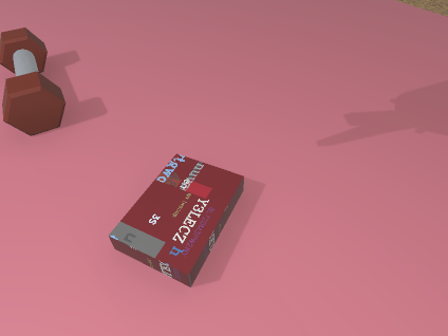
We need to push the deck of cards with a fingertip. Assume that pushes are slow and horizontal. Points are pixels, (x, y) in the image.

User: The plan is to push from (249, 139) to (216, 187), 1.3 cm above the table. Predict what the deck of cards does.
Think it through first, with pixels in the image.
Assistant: In the image, it goes mostly down.
The center of mass is at (182, 210).
The push's line passes right of the center of mass.
Pushing down, right of the center of mass, turns it clockwise.
Answer: It slides, and turns clockwise by about 5° (seen from above).
